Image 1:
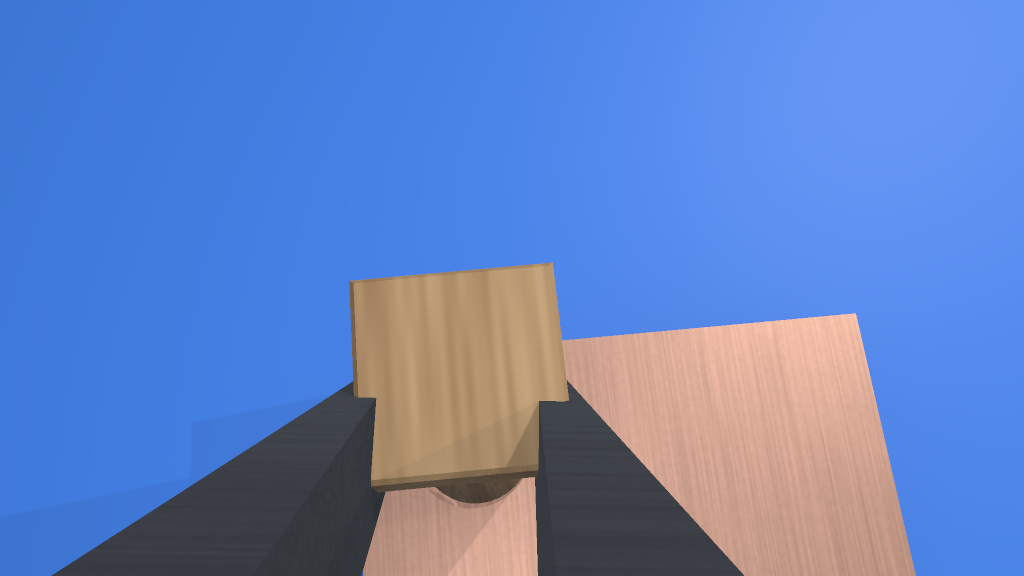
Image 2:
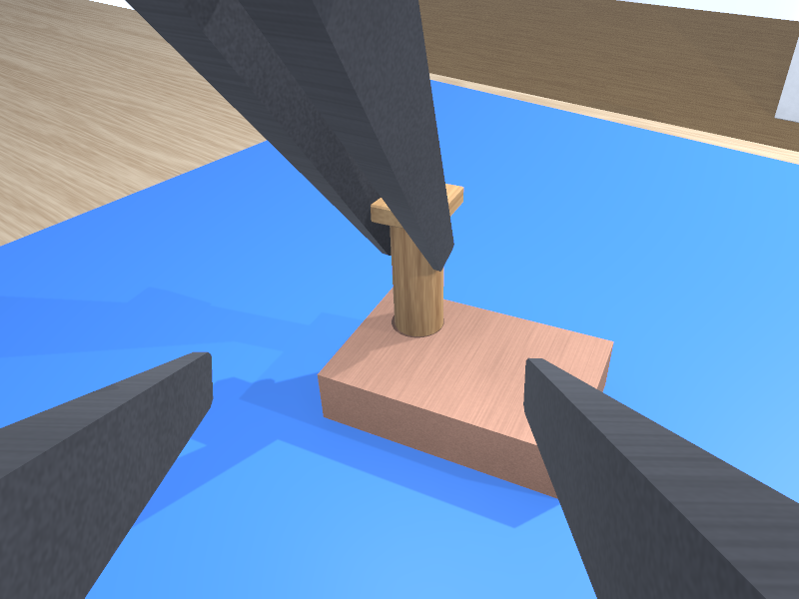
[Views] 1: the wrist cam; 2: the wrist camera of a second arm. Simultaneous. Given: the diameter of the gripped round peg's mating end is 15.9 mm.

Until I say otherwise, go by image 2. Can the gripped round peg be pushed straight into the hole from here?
Yes. It's lined up and straight, so slide it straight in.
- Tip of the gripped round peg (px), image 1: [475, 447]
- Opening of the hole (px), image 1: [471, 447]
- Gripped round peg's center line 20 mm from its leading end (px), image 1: [469, 420]
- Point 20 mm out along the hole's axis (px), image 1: [465, 420]
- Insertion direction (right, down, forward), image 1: [0.00, 0.33, 0.94]
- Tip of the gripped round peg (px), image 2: [419, 321]
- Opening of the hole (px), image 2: [417, 321]
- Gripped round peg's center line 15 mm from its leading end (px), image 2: [418, 283]
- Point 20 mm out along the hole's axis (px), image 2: [416, 269]
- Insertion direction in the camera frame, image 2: [0.04, 0.81, 0.58]
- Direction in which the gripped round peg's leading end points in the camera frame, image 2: [0.04, 0.81, 0.58]
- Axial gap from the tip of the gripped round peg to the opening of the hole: 0.2 mm
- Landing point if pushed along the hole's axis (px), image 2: [419, 321]
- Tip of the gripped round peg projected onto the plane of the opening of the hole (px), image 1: [475, 447]
